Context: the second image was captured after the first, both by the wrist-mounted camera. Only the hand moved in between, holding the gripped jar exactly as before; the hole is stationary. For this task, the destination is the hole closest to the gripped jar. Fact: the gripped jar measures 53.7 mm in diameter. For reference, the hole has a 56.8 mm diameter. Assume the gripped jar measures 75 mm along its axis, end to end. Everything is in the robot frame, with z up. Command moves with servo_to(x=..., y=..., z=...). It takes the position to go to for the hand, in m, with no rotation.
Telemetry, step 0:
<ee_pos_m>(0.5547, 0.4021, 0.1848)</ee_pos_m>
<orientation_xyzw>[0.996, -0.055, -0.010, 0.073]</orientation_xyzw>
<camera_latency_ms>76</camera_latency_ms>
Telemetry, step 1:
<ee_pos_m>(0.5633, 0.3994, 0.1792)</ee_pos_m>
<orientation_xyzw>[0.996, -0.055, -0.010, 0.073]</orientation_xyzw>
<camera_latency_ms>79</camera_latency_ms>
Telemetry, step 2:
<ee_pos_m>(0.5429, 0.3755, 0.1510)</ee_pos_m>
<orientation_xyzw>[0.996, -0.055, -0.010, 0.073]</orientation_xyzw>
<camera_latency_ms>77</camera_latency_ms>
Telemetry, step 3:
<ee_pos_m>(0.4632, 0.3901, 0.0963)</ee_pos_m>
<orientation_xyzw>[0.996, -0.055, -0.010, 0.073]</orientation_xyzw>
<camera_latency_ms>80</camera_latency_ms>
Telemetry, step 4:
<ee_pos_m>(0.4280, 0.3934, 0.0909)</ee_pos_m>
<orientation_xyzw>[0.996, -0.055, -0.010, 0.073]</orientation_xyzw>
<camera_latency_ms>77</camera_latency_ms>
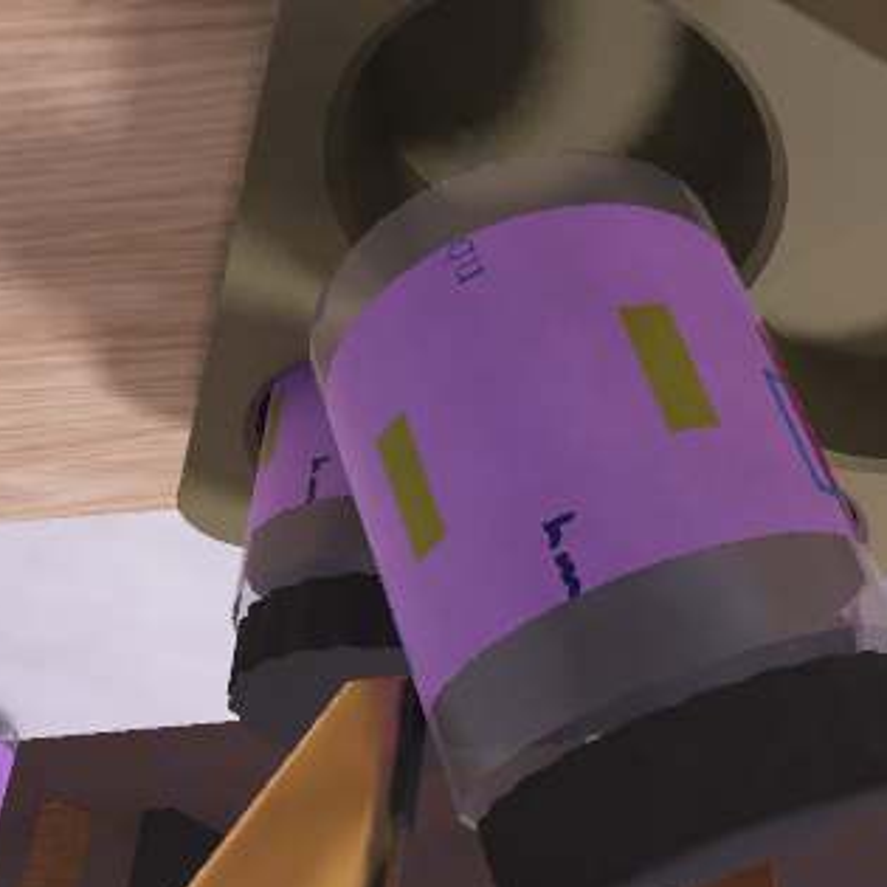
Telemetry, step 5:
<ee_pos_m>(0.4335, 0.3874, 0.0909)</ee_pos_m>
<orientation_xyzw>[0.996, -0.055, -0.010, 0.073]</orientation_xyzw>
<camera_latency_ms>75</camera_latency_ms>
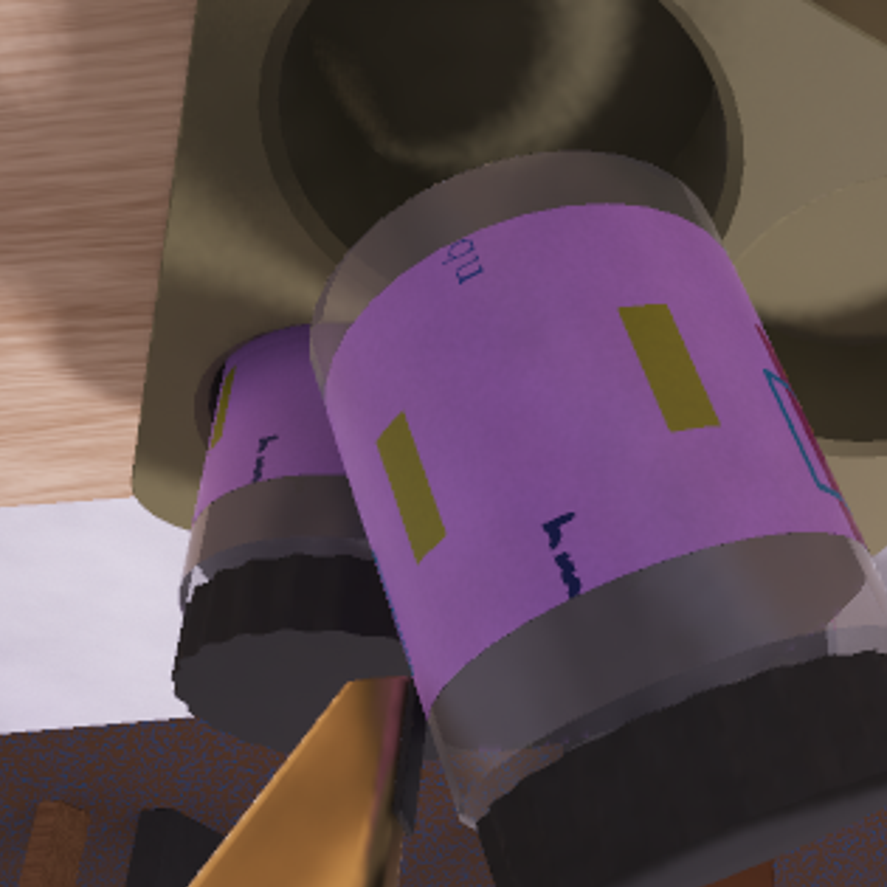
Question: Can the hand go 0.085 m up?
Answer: servo_to(x=0.4335, y=0.3874, z=0.1759)

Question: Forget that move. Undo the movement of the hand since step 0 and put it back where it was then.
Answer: servo_to(x=0.5547, y=0.4021, z=0.1848)
